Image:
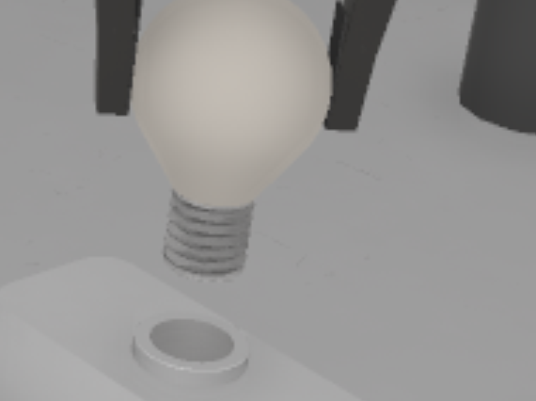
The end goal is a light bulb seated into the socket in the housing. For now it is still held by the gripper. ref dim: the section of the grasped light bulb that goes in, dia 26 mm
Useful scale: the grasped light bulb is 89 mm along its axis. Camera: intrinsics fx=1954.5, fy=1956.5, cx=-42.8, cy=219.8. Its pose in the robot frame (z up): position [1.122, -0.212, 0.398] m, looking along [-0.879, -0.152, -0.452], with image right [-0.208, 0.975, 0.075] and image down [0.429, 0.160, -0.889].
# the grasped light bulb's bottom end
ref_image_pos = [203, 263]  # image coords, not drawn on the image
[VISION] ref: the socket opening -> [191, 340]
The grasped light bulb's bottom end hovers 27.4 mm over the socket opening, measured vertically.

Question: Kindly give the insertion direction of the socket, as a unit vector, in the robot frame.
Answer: [0.00, 0.00, -1.00]
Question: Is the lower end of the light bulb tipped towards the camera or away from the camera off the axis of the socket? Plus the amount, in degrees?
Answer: 0 deg
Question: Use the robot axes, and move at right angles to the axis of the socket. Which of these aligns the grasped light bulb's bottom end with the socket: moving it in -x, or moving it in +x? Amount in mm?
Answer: 0 mm
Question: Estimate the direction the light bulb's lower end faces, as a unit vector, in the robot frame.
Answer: [0.00, 0.00, -1.00]
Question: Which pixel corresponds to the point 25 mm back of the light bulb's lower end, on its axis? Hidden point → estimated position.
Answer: [214, 190]
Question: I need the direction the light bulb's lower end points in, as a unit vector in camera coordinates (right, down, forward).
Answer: [-0.07, 0.89, 0.45]
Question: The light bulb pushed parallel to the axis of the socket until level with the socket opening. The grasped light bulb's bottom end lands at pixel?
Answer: [191, 340]
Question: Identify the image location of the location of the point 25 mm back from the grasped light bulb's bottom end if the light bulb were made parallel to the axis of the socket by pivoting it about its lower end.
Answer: [214, 190]
